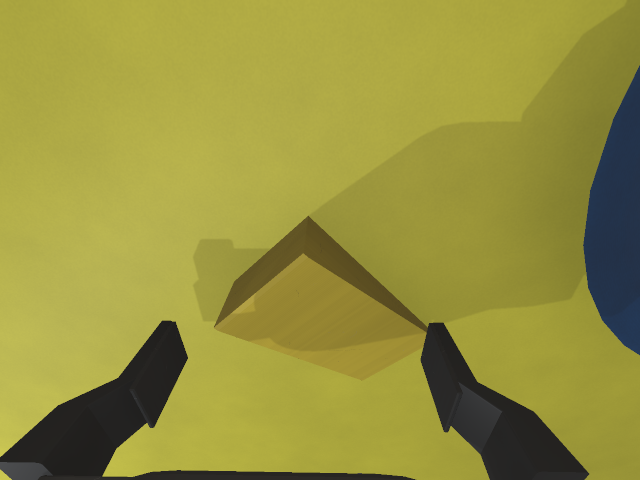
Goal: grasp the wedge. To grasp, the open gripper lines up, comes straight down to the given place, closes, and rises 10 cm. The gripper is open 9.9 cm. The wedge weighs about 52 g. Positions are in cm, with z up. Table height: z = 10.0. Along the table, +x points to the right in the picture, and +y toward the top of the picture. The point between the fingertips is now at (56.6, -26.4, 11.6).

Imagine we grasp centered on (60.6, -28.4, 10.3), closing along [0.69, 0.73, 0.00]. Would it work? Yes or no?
Yes
